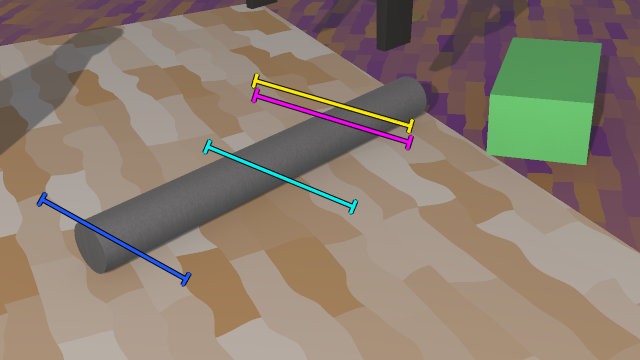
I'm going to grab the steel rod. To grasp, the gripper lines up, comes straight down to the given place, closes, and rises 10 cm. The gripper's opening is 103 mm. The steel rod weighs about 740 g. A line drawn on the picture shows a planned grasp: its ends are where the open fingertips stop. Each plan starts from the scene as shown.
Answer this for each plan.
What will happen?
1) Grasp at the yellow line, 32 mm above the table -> The fingers miss it, and close on air.
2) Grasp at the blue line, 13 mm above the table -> It swings in the fingers, since they grip too far from its center of mass.
